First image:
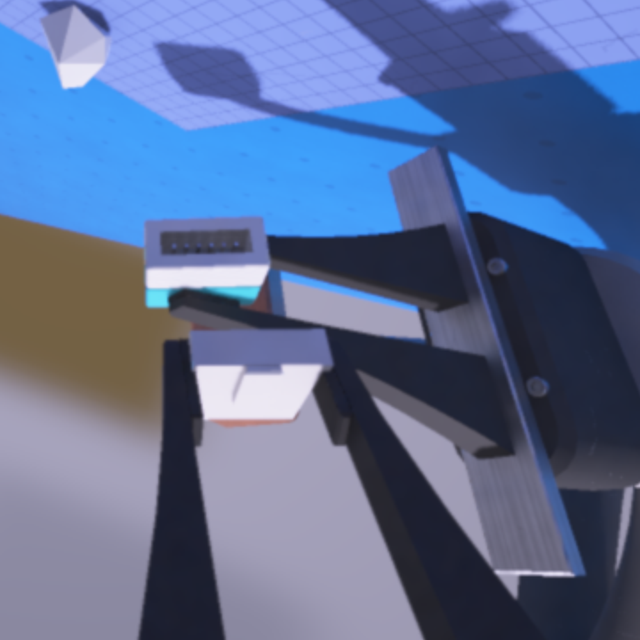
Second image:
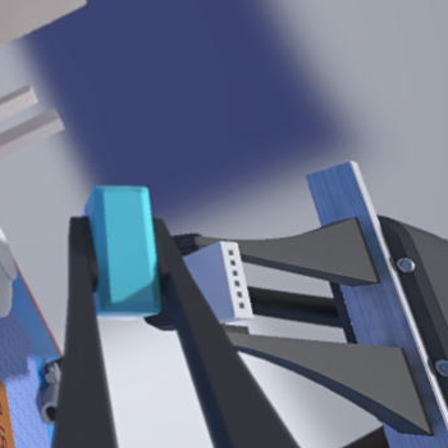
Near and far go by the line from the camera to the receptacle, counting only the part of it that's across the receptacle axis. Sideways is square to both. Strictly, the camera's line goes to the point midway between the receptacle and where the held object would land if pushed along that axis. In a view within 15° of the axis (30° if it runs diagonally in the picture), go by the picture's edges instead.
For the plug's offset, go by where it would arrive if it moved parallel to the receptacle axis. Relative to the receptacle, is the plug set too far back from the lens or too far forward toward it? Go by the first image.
Too far forward toward the lens, 29.5 mm.
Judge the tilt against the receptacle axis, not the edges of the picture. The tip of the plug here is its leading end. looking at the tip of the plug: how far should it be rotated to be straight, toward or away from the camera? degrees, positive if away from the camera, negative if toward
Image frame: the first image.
+10°
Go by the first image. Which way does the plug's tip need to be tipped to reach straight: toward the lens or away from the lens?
Away from the lens, by 10°.
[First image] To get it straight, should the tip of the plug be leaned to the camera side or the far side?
Lean it 10° to the far side.
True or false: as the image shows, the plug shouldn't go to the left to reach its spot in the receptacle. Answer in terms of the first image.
False
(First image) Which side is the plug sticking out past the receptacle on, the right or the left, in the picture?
right
